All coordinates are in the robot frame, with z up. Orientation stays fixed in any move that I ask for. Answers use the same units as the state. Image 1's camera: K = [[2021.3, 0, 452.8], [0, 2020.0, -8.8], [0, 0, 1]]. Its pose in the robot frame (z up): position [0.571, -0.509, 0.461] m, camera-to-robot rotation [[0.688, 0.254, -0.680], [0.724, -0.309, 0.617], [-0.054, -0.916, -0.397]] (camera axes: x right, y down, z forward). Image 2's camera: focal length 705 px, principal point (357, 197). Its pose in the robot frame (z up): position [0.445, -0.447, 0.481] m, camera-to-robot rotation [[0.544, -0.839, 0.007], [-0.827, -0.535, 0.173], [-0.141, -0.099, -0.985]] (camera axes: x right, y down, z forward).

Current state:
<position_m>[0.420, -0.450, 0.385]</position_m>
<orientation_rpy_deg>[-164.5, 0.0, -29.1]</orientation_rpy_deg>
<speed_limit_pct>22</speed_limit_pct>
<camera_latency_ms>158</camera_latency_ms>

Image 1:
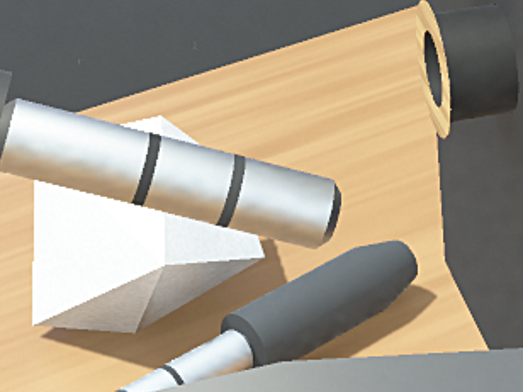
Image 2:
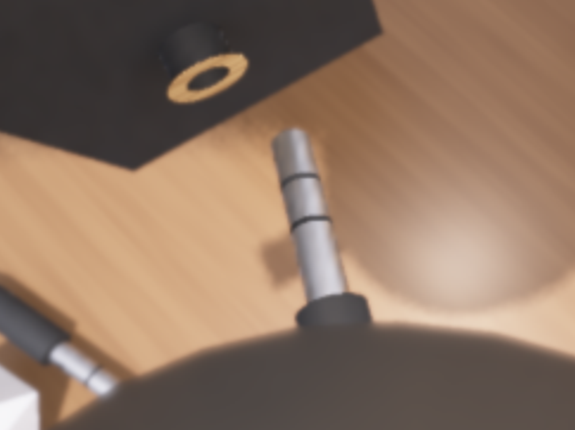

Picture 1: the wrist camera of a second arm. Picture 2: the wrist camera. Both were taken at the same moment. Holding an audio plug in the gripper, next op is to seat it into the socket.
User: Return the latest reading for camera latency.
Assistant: 158 ms
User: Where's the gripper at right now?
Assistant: [0.420, -0.450, 0.385]
